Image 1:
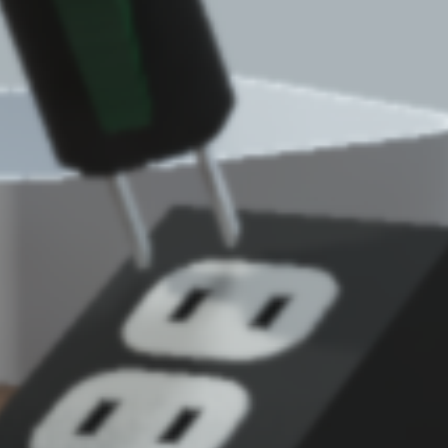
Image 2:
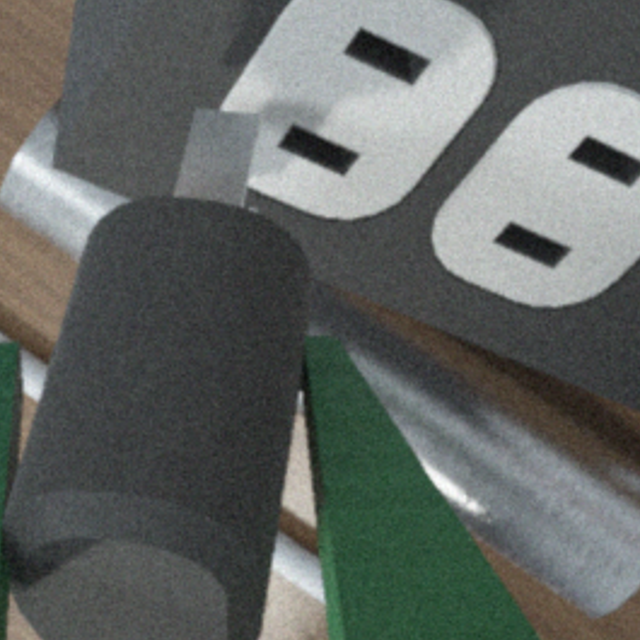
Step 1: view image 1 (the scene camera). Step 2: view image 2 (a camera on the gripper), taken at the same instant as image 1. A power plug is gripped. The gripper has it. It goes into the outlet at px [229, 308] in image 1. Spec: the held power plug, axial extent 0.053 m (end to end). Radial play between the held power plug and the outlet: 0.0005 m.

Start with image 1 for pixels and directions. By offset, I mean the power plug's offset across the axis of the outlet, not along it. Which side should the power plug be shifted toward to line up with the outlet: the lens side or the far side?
the lens side
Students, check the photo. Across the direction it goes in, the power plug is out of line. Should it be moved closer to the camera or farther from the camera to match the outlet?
Closer
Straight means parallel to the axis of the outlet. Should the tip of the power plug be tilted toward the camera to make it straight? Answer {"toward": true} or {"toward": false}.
{"toward": false}
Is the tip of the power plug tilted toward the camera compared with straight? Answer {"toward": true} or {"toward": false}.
{"toward": true}
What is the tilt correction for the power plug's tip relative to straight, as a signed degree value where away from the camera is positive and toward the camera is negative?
+9°
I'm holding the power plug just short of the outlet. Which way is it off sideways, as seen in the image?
Left.
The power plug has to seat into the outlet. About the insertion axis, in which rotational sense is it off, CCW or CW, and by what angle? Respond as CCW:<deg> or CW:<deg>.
CCW:28
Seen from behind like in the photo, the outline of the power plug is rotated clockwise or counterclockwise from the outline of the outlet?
counterclockwise
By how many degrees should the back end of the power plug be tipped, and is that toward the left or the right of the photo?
4°, toward the right.
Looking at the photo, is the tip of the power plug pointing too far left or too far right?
It's pointing too far right.
